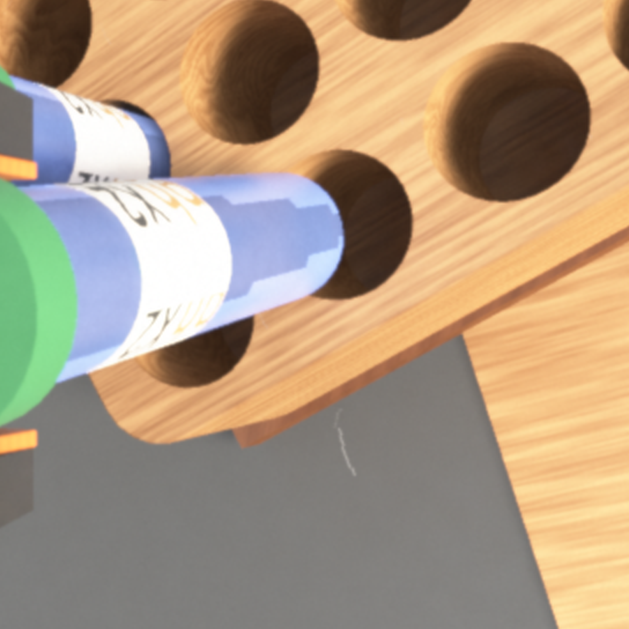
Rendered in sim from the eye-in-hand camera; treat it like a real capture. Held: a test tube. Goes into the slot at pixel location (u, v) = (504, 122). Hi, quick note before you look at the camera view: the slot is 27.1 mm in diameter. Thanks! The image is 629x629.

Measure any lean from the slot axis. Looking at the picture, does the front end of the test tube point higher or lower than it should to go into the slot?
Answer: higher

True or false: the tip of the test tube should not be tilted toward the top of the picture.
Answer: True

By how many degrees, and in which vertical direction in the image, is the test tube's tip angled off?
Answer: 6.0° up

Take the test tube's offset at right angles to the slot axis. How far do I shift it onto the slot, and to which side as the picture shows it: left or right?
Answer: 38 mm to the right

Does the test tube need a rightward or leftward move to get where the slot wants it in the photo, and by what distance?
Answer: Rightward, 38 mm

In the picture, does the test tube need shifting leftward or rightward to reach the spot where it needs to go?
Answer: It needs shifting rightward.

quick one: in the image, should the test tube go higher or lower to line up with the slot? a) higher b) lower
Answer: a

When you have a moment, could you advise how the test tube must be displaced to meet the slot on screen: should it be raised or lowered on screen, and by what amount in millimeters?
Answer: Raised, 18 mm
